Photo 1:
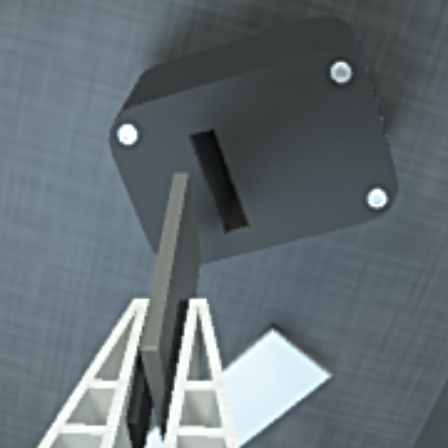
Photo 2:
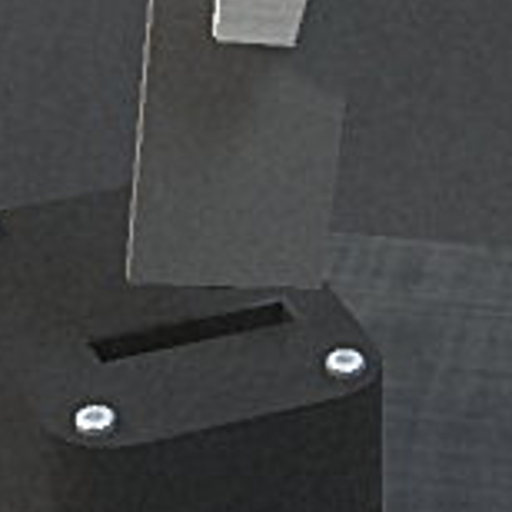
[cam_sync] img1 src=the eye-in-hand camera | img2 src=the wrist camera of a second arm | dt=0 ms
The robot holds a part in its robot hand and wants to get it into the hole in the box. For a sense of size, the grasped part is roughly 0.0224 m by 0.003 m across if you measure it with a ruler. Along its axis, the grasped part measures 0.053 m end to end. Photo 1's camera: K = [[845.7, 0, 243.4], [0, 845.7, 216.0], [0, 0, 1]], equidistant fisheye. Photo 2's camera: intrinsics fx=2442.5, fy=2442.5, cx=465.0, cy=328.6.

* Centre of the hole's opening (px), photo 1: [220, 182]
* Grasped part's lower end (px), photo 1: [188, 216]
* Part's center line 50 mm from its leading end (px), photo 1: [161, 383]
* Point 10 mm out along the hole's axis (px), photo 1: [216, 202]
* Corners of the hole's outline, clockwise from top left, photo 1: [190, 136], [213, 130], [248, 227], [226, 232]
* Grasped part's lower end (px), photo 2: [224, 281]
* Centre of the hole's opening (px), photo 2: [193, 328]
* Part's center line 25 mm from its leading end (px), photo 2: [245, 84]
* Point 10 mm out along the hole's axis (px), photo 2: [190, 255]
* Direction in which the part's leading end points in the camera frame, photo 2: [-0.14, 0.87, 0.48]
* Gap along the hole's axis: 9.8 mm
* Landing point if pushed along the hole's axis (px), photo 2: [226, 353]
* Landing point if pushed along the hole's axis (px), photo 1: [193, 197]
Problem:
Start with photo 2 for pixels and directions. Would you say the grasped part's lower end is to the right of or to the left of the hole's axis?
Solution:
Right
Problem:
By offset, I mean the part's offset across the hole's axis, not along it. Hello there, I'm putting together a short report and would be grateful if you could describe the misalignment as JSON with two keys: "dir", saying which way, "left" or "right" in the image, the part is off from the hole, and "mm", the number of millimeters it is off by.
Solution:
{"dir": "right", "mm": 3.8}
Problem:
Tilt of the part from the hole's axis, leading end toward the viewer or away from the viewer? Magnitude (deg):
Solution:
Toward, 1°
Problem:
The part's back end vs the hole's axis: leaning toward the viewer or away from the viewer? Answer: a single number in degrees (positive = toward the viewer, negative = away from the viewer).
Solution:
-1
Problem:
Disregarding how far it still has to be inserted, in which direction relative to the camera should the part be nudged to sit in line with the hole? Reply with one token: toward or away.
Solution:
away
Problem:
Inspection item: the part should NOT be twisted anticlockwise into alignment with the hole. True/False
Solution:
False
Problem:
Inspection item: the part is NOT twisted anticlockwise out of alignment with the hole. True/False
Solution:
True
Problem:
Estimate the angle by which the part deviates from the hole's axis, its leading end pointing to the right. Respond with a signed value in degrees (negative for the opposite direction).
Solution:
-7
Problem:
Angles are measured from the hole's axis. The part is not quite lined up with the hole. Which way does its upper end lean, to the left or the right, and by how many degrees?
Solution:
To the right, 7°
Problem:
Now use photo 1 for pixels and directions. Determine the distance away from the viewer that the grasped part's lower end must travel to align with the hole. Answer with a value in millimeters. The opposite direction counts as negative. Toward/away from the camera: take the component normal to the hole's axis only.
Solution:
-5.0
